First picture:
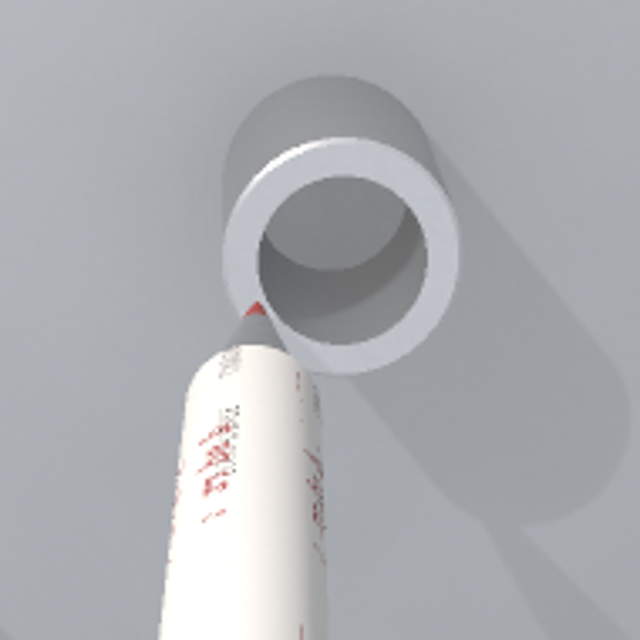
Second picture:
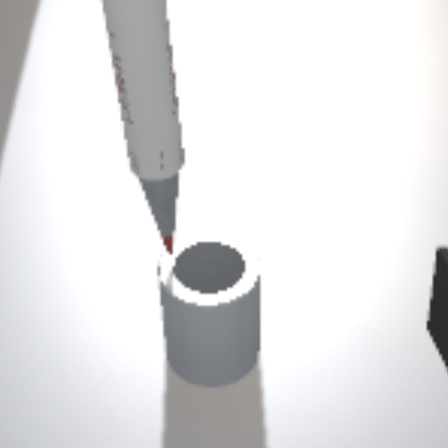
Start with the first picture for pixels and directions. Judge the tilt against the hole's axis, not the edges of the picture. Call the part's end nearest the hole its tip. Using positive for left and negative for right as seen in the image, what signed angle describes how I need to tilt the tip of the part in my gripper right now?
2°
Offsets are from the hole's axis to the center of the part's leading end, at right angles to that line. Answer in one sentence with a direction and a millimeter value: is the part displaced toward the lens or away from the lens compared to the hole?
It is displaced 2.5 mm away from the lens.
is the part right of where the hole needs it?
no
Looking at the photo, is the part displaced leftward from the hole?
Yes
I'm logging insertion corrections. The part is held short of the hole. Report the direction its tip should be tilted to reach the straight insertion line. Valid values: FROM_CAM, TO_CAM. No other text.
FROM_CAM
